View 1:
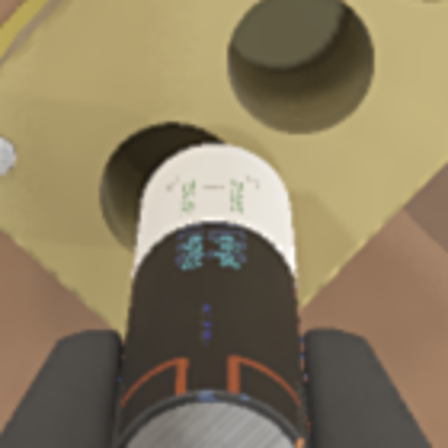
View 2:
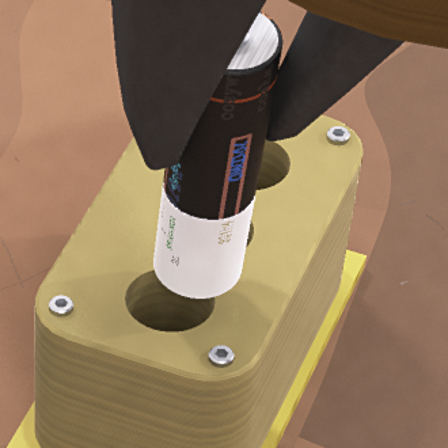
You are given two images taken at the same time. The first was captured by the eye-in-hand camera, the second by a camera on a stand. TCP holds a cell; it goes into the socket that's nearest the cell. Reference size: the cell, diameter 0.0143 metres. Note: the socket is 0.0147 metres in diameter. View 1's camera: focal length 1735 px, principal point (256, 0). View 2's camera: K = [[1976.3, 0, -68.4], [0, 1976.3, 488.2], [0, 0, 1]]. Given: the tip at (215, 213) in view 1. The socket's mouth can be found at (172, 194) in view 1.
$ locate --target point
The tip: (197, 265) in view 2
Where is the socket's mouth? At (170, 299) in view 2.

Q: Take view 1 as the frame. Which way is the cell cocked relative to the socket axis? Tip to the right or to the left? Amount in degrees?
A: 0°
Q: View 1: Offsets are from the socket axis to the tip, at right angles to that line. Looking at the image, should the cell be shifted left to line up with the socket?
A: Yes
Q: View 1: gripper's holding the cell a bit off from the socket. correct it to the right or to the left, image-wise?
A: to the left
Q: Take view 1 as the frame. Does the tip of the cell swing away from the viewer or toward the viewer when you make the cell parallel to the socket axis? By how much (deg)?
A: 6° away
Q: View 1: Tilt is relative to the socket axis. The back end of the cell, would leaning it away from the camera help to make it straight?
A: No
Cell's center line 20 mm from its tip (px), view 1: (214, 301)
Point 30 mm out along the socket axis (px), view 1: (164, 289)
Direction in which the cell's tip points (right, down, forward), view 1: [-0.01, -0.26, 0.97]
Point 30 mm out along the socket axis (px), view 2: (181, 160)
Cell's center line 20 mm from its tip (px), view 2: (210, 181)
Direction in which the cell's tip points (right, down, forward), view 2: [0.01, 0.55, 0.83]
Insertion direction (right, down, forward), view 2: [0.04, 0.63, 0.77]
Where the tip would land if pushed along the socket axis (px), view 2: (194, 294)
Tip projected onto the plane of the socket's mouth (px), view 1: (215, 195)
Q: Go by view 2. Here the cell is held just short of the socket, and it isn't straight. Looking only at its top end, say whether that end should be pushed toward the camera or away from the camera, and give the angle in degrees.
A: Away from the camera, 6°
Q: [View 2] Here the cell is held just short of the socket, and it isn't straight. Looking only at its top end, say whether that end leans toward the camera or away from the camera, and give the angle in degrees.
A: Toward the camera, 6°
